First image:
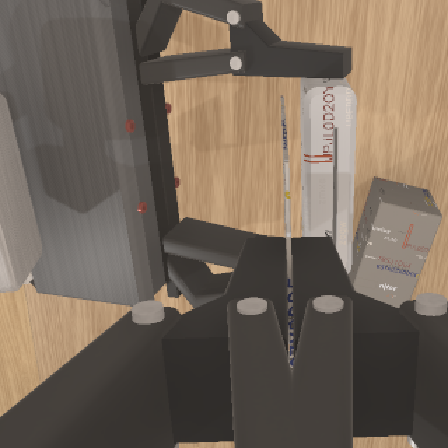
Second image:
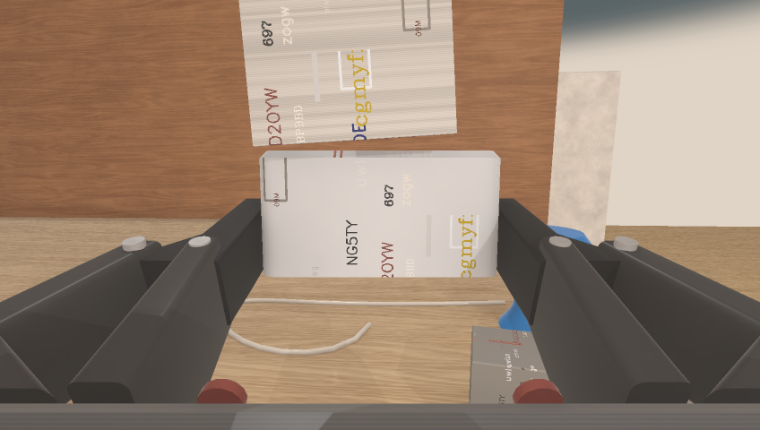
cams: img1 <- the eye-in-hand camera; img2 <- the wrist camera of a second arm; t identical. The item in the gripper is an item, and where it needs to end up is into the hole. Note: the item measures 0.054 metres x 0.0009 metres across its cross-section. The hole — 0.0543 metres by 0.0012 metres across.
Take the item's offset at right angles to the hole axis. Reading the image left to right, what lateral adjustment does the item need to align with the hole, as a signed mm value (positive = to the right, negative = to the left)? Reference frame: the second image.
+11.5 mm
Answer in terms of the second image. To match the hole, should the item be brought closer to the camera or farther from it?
Farther
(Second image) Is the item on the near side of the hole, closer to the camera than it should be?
Yes
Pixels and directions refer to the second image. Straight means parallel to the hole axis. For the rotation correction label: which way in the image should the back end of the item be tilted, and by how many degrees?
Right, 4°
